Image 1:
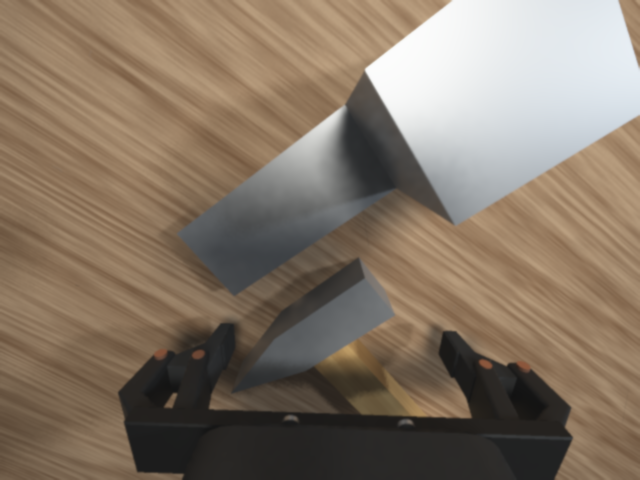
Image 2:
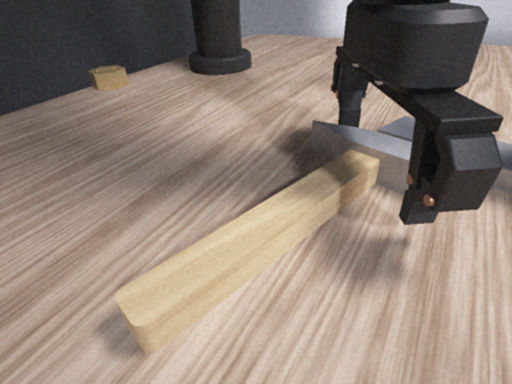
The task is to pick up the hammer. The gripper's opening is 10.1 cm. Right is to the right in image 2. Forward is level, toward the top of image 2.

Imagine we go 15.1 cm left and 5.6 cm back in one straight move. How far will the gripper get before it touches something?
About 1.5 cm
